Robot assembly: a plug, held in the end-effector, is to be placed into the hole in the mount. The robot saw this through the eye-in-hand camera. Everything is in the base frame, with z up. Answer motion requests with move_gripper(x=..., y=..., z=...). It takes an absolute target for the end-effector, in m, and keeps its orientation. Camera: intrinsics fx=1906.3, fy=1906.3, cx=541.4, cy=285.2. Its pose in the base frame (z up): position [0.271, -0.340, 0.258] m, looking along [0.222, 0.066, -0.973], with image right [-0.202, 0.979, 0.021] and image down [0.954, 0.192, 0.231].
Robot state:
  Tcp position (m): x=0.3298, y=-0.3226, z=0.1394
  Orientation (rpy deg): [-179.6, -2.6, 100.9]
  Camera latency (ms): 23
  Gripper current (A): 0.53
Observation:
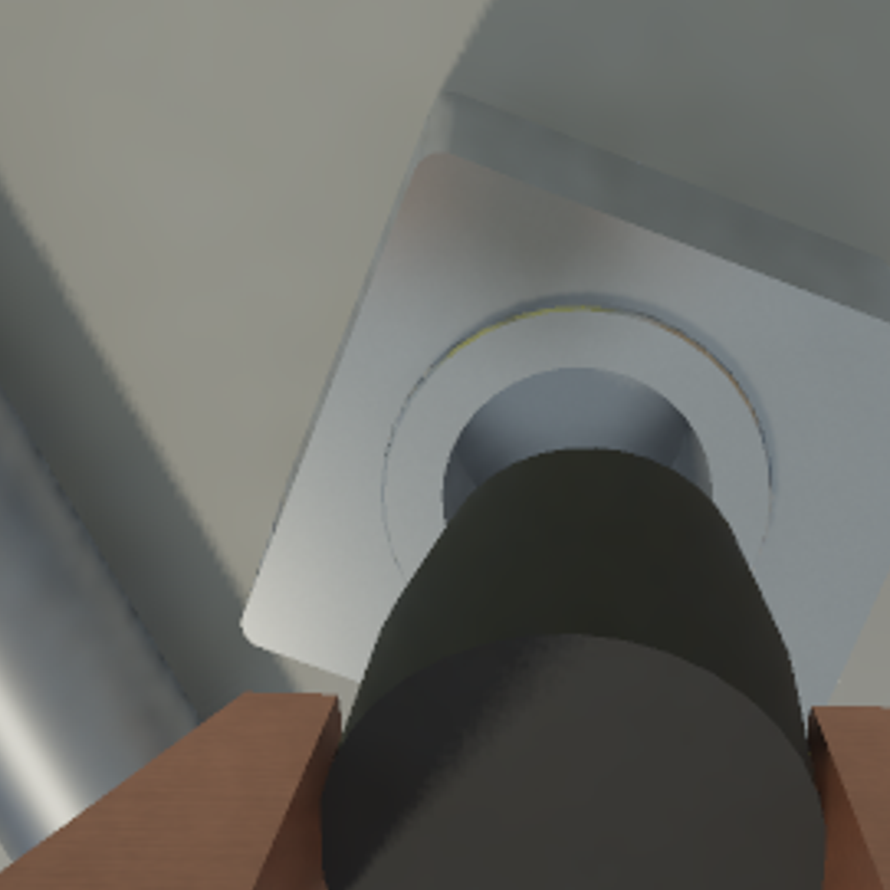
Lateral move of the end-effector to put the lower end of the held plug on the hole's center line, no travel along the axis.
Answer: move_gripper(x=0.3457, y=-0.3176, z=0.1394)
